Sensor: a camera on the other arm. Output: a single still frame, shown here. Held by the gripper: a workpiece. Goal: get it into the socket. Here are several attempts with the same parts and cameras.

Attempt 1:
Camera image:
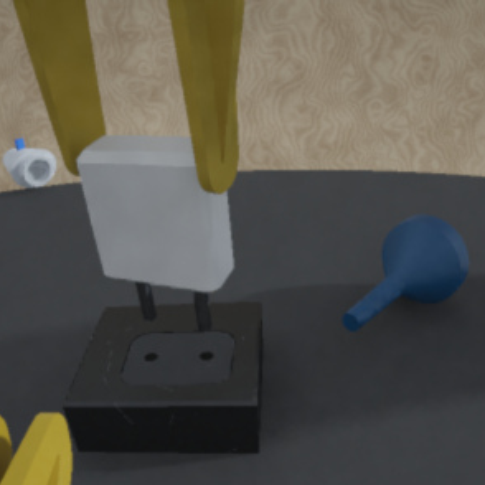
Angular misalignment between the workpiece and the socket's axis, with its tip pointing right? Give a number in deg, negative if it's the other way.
1.3
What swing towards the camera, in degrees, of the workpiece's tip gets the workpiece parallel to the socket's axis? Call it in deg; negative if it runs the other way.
5.0

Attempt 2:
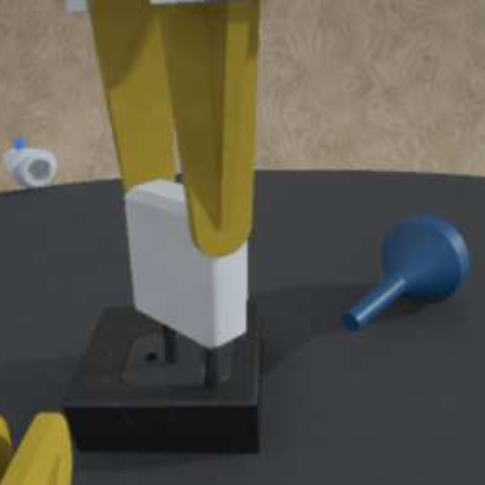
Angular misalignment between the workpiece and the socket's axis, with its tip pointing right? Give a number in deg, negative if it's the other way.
-4.2
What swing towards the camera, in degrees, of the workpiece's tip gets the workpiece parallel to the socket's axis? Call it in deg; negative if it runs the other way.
-3.2

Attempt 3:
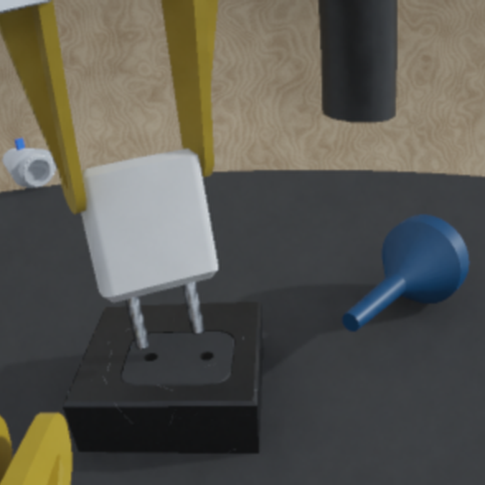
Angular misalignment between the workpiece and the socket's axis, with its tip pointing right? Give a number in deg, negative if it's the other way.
2.7
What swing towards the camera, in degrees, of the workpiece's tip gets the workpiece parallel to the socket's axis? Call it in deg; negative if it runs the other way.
-17.6

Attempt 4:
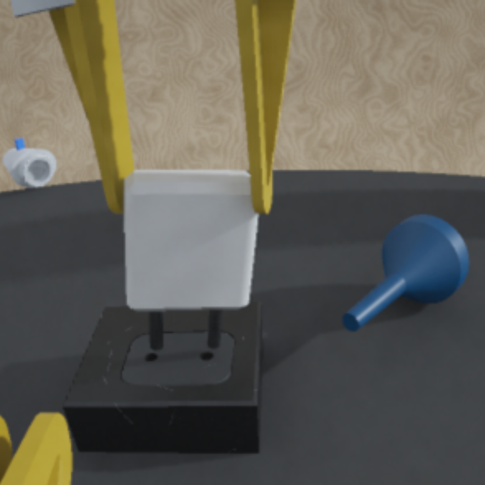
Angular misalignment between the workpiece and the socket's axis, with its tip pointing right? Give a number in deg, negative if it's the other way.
-8.2
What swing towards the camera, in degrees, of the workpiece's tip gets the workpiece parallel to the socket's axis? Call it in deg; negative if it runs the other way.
1.5

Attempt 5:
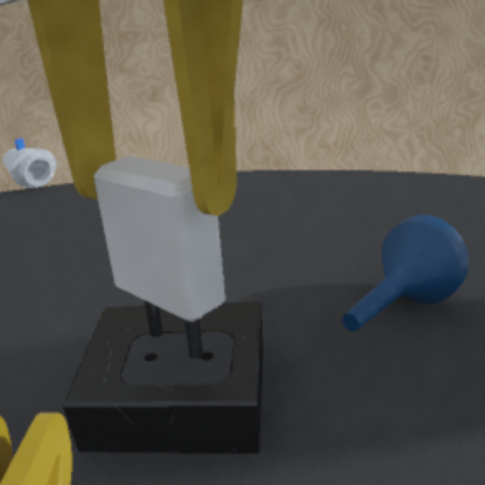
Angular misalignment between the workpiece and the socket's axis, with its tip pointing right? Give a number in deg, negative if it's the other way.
0.0
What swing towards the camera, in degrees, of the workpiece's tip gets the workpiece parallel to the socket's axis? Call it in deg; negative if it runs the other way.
0.0
